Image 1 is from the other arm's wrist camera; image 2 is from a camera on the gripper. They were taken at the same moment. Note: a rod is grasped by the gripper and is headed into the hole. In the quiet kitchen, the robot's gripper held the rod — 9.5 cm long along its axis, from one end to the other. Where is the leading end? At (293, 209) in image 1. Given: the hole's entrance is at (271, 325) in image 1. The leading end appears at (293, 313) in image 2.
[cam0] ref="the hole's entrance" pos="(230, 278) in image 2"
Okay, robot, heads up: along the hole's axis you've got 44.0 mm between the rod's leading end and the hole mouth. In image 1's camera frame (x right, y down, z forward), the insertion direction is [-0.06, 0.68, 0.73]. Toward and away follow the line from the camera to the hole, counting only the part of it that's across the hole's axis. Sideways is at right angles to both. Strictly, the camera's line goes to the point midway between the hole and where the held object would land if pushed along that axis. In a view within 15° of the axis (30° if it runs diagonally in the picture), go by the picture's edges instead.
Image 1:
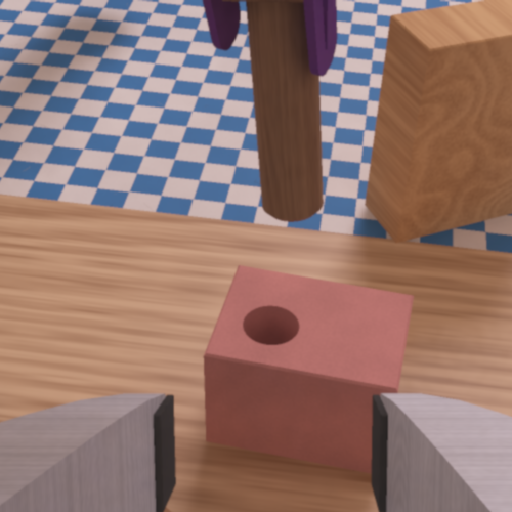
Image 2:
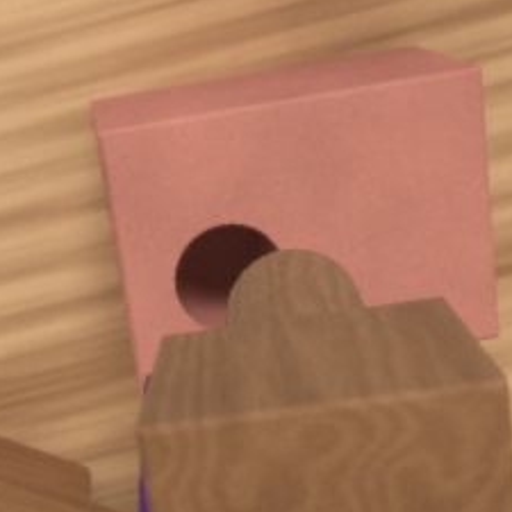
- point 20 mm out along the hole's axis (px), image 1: (273, 279)
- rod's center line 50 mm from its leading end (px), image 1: (283, 42)
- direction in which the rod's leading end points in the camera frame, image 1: [0.05, 0.77, 0.64]
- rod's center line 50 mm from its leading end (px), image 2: (310, 407)
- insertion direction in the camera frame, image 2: [-0.06, -0.35, 0.94]
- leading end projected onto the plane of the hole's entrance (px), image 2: (249, 244)
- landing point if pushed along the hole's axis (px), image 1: (286, 316)
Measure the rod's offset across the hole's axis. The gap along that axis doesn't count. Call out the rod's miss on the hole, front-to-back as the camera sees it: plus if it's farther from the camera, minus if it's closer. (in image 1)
+4.6 mm
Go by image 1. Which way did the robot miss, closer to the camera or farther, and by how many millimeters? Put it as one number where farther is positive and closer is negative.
+4.6 mm
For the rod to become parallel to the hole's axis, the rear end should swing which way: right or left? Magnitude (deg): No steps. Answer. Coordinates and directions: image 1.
right, 6 degrees
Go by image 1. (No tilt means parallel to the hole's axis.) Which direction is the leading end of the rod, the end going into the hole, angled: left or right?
right
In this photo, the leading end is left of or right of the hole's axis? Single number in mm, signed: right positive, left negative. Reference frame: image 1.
4.8
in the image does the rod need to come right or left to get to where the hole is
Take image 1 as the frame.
left
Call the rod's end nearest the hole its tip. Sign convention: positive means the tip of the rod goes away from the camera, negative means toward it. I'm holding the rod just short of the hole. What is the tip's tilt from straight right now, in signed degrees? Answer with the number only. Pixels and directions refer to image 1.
-7
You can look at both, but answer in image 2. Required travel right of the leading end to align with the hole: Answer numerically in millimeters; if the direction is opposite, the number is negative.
-5.6
